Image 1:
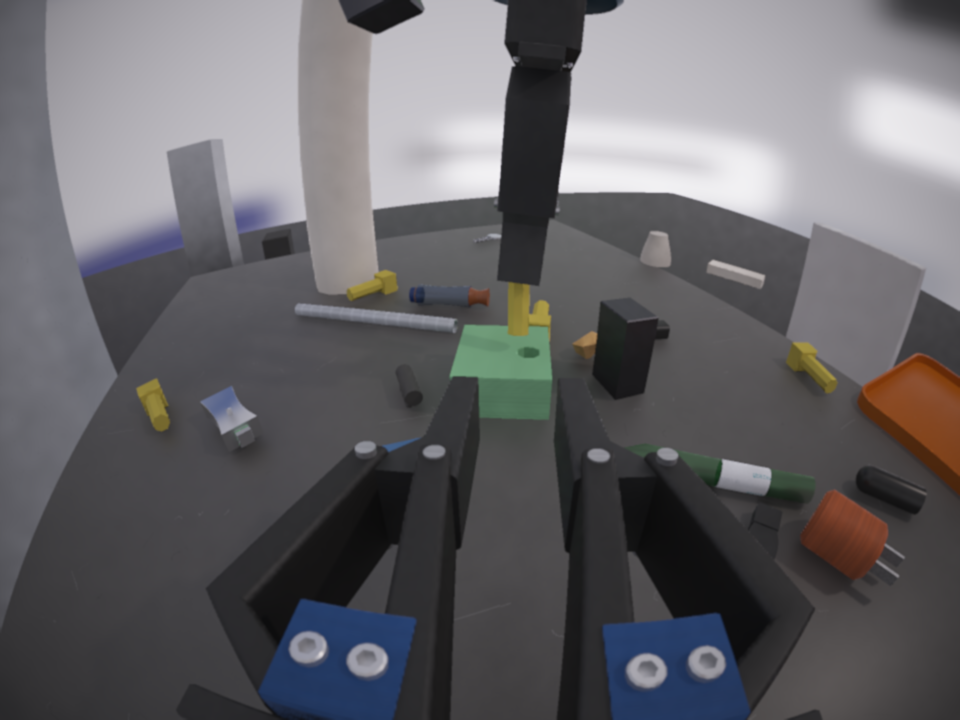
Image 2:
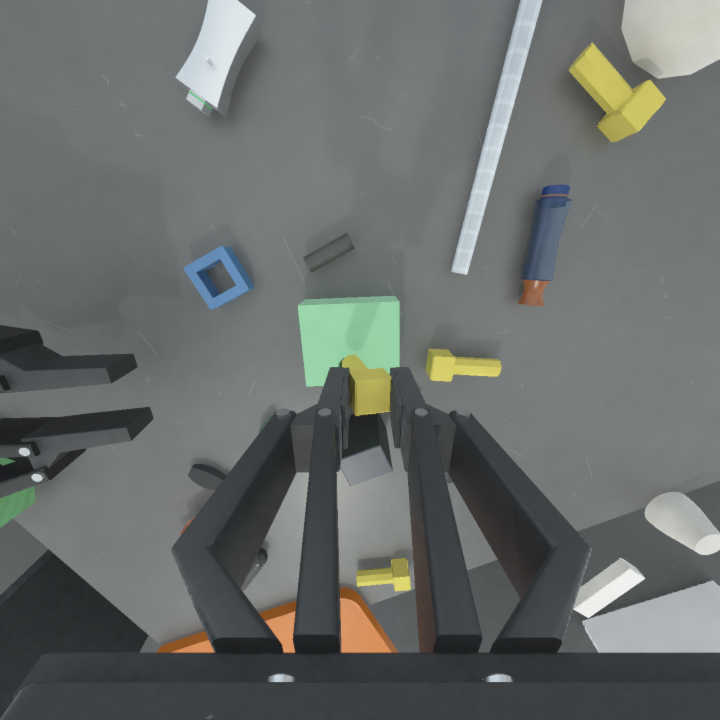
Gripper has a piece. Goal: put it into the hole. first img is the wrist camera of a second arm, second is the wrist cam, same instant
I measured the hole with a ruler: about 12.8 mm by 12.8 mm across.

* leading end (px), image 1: [518, 333]
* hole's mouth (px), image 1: [528, 351]
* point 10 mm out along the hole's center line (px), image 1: [529, 336]
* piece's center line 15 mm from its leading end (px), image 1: [518, 307]
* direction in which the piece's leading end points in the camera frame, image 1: [0.00, 0.96, 0.29]
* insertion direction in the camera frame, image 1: [0.03, 0.86, 0.51]
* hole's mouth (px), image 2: [348, 367]
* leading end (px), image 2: [351, 363]
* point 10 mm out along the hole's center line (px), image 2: [347, 373]
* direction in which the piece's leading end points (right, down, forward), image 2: [-0.24, -0.31, 0.92]
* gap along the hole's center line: 10.2 mm
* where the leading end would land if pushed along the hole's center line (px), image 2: [351, 358]
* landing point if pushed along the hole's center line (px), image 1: [517, 349]
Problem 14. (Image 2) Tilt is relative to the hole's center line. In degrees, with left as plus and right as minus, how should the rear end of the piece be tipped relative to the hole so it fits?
+13.8°
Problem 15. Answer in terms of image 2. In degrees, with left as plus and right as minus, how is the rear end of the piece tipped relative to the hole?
-13.8°
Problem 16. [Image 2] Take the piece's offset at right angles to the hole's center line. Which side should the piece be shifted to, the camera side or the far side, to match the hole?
The far side, 6.5 mm.
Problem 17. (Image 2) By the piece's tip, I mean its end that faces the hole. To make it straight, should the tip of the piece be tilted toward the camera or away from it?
The tip should be tilted 1.9° toward the camera.
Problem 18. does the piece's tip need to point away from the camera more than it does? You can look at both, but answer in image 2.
no
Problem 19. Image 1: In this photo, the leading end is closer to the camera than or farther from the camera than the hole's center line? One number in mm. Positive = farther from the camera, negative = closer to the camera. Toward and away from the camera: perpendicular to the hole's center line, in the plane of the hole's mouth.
2.6
